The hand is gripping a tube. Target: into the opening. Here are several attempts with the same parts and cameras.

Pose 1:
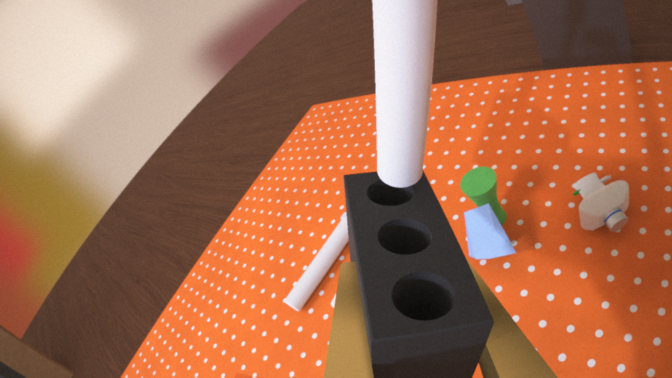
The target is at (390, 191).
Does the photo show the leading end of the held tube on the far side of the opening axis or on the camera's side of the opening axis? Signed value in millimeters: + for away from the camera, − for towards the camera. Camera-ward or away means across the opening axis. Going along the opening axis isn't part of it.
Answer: 4.9
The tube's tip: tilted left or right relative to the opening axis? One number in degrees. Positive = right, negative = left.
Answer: -1
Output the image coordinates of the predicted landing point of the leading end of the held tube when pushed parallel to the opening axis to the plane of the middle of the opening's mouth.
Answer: (399, 184)
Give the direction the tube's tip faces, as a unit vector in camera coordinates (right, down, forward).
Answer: [0.09, 0.64, 0.77]

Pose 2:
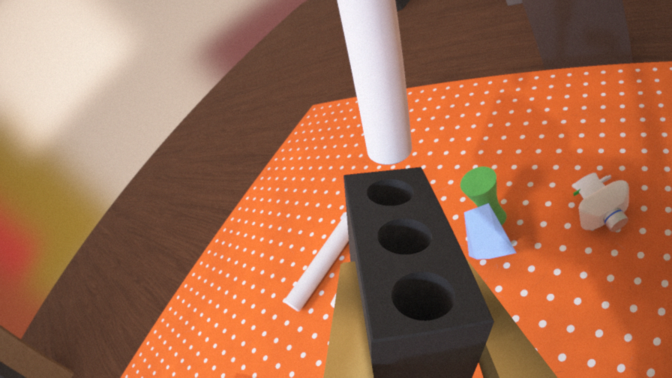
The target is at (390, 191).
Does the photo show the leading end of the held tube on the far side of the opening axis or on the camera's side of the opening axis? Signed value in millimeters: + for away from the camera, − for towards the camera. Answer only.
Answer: 9.9
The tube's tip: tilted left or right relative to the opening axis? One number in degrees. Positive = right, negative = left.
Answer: 6
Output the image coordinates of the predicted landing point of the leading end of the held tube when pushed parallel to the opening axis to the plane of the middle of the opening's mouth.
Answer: (390, 177)
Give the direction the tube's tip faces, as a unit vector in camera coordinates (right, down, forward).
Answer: [0.20, 0.71, 0.68]

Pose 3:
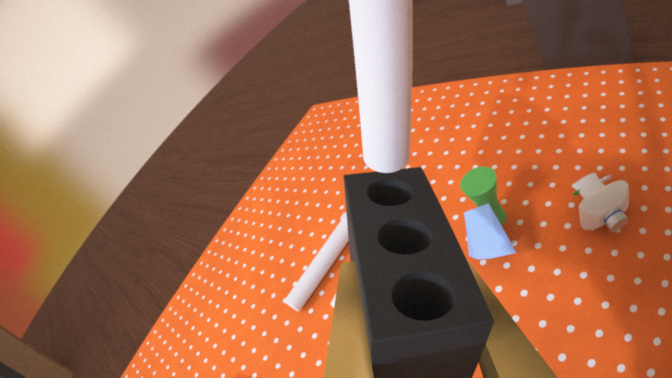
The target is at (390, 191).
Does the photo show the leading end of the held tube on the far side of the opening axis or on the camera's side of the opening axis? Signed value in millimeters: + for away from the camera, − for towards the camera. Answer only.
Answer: 4.6
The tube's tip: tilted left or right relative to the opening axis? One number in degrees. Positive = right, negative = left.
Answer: 0
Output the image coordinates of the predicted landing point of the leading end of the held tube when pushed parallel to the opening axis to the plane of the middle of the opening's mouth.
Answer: (386, 184)
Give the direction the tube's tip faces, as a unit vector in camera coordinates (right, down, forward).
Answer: [0.11, 0.64, 0.76]

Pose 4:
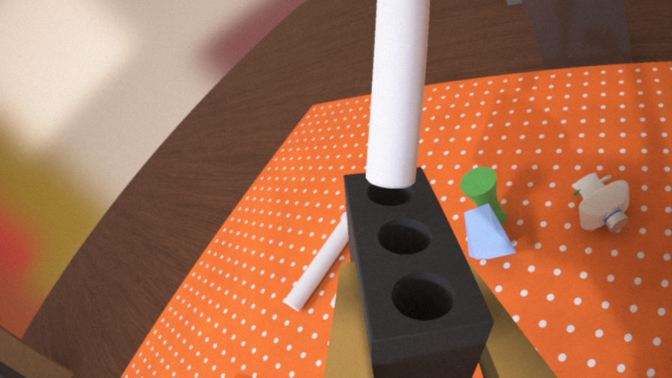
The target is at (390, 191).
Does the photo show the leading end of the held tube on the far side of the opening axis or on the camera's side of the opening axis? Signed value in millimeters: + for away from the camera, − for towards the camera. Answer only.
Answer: -6.9
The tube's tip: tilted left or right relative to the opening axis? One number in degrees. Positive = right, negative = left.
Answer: -5
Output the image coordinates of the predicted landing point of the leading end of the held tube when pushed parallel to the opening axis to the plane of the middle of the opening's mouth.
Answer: (390, 203)
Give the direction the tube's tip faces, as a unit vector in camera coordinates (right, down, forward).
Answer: [-0.05, 0.95, 0.31]

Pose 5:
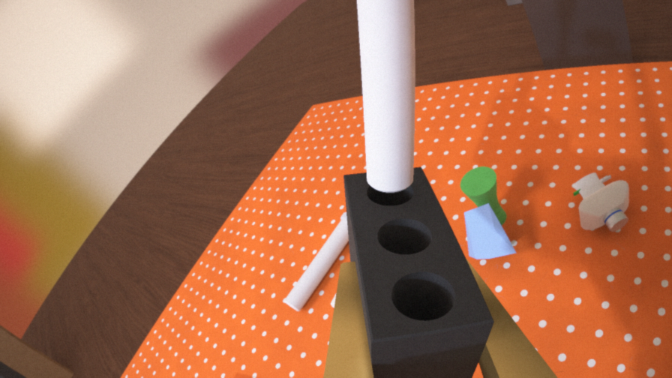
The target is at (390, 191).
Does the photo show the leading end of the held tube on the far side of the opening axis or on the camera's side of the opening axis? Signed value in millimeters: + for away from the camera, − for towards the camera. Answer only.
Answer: 0.0
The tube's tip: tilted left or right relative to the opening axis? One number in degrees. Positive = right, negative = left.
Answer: 0
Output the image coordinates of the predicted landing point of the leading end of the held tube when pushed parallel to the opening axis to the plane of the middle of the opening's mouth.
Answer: (390, 191)
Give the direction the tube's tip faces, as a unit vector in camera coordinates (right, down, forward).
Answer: [0.08, 0.83, 0.55]

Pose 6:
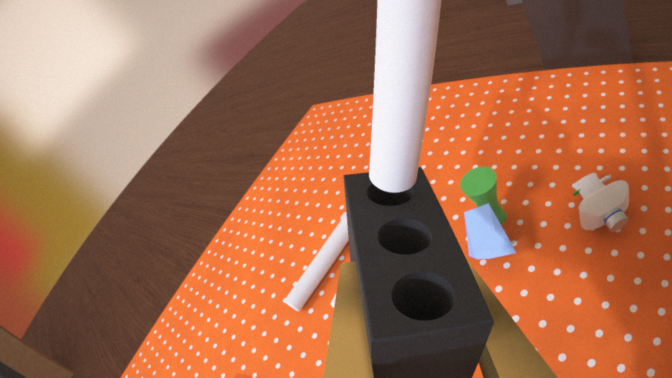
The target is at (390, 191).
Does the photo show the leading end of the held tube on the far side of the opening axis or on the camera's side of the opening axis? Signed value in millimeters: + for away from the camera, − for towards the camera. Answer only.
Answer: -1.5
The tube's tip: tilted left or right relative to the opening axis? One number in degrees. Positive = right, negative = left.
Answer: -5
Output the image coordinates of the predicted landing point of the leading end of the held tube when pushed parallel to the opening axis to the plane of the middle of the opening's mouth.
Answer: (392, 194)
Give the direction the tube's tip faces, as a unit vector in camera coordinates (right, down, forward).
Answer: [0.01, 0.73, 0.68]

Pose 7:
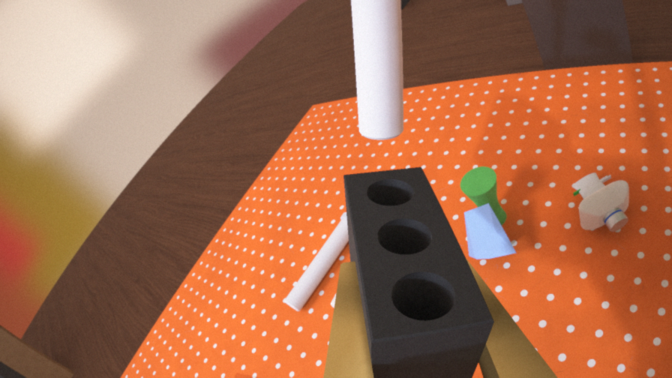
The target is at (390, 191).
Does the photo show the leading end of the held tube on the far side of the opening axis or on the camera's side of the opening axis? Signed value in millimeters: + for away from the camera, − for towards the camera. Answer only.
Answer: 14.4
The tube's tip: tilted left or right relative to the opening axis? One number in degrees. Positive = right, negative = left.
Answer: 0
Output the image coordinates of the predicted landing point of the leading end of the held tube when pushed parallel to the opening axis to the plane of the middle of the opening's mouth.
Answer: (382, 170)
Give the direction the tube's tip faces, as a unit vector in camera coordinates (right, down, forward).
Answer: [0.08, 0.86, 0.50]

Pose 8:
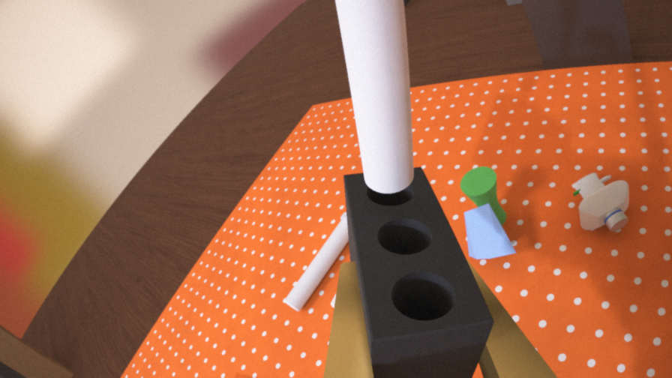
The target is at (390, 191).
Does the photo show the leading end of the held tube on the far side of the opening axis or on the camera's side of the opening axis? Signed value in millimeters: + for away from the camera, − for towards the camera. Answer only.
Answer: -6.1
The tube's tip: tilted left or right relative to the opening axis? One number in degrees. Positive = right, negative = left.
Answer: 3
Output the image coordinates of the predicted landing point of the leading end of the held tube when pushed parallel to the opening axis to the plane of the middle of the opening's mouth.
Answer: (389, 201)
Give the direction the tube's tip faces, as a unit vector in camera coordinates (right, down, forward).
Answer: [0.16, 0.70, 0.69]
